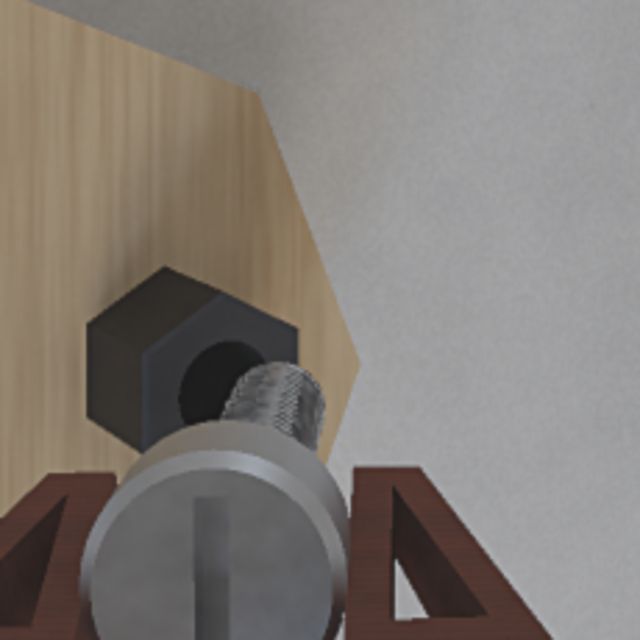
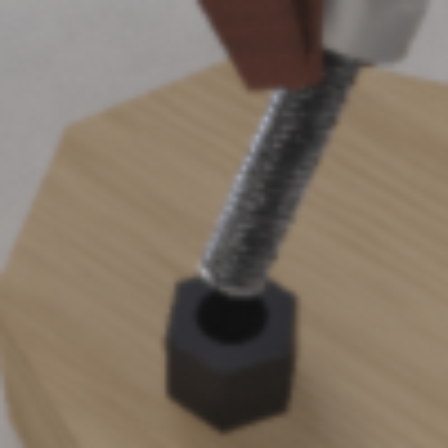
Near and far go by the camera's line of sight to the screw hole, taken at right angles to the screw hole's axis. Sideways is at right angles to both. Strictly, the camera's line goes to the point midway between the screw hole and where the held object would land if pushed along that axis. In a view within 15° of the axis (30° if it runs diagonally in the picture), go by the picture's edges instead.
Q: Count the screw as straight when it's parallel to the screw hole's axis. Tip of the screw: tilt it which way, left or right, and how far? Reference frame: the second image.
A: 22.3° to the right
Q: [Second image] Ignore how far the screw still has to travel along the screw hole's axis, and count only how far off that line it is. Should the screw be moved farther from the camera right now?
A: Yes
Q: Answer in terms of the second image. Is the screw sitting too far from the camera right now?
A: No
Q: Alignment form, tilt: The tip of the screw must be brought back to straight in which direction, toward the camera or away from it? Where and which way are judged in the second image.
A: The tip must be brought back 25.4° away from the camera.
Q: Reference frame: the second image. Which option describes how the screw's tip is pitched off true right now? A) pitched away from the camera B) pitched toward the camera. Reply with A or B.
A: B
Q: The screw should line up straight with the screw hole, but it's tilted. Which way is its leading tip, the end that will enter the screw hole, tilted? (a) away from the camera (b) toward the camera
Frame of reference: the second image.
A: b
